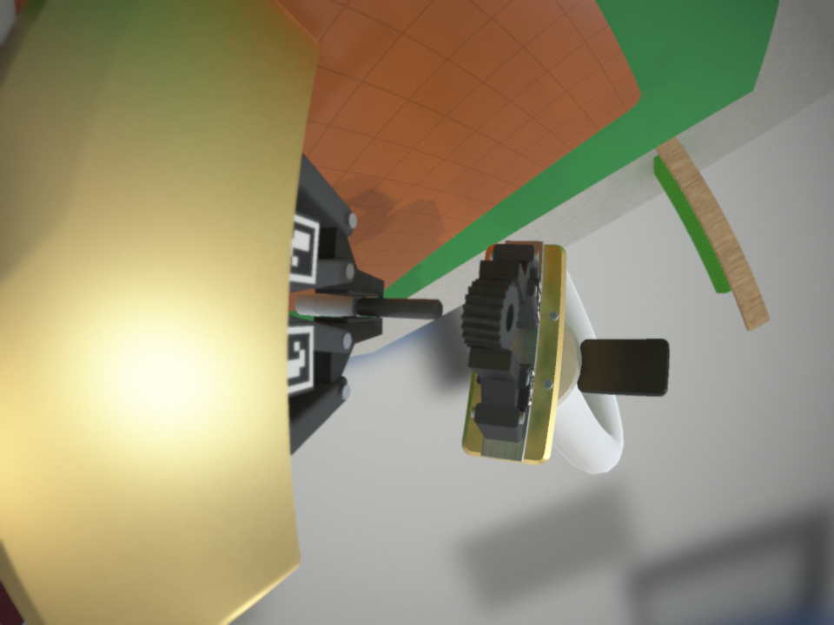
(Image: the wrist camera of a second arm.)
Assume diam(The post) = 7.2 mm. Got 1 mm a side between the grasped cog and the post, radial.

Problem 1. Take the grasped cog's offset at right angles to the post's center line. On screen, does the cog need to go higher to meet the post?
Yes
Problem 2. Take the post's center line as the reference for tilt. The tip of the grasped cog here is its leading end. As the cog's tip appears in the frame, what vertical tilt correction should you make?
Tip tilted down
